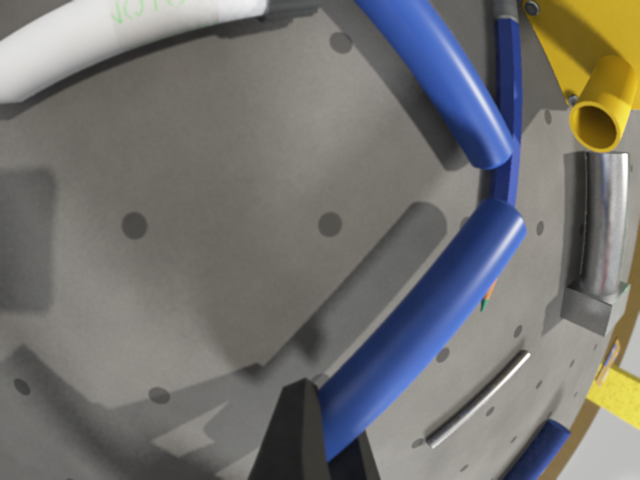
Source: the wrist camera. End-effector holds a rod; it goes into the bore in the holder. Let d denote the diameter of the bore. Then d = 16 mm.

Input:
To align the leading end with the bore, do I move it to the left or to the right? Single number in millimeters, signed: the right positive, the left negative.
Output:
+9
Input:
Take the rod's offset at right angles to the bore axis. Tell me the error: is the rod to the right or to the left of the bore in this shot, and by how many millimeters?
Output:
To the left, 9 millimeters
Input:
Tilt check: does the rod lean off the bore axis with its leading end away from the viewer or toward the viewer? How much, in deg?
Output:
toward, 2°
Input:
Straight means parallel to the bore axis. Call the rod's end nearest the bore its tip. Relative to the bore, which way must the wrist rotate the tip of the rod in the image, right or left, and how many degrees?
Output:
Right, 2 degrees
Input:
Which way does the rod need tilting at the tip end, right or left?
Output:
Right
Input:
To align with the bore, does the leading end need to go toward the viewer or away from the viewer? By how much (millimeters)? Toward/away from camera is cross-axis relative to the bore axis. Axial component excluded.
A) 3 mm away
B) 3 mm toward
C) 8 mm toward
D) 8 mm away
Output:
C
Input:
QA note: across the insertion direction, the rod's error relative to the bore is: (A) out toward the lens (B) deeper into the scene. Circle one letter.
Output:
B
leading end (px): (505, 214)
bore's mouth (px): (594, 127)
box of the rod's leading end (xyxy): [488, 198, 524, 229]
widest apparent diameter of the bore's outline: 50 px
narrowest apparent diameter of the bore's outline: 37 px
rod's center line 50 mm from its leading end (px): (385, 365)
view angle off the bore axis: 37°
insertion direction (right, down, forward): [0.71, -0.70, 0.10]
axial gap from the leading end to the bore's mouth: 44 mm
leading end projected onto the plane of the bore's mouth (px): (564, 127)
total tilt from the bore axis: 3°
